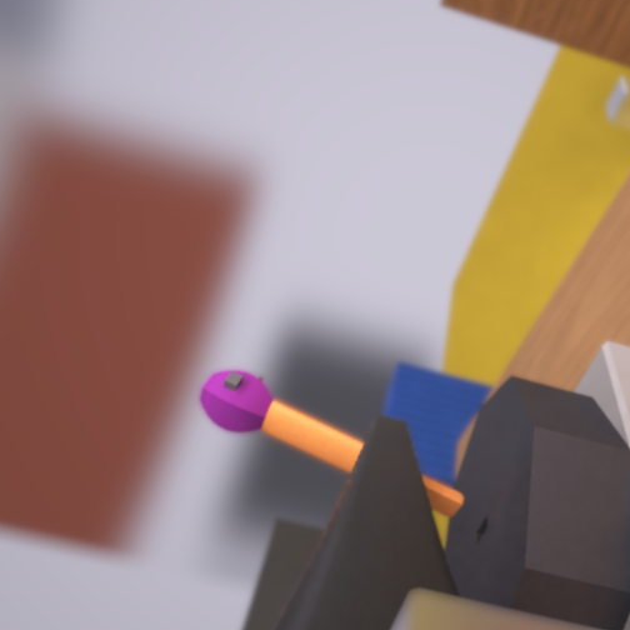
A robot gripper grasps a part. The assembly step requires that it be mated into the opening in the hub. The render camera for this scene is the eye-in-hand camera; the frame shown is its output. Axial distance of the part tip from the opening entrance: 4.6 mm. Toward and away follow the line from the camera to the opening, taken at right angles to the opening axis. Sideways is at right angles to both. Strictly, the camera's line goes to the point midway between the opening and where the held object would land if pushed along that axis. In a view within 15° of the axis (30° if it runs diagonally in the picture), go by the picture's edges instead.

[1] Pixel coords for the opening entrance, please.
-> [481, 530]
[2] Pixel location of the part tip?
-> [457, 507]
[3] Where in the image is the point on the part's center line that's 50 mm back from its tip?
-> [227, 396]
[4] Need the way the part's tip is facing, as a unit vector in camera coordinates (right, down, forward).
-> [0.90, 0.43, 0.01]
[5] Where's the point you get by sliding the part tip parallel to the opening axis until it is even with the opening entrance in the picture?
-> [480, 512]
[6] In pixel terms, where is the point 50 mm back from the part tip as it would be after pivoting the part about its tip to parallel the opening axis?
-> [204, 445]
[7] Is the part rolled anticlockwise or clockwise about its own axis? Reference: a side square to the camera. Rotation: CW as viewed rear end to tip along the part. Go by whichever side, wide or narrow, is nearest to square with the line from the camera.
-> anticlockwise
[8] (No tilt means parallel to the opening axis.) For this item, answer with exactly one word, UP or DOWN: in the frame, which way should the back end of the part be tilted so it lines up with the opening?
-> DOWN
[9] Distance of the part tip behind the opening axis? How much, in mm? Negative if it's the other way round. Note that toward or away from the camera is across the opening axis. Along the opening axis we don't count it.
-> 3
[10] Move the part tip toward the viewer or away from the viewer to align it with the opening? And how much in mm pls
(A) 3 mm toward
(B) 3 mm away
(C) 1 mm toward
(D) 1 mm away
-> A
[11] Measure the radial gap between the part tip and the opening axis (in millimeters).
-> 4 mm
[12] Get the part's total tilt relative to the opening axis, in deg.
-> 10.9 degrees
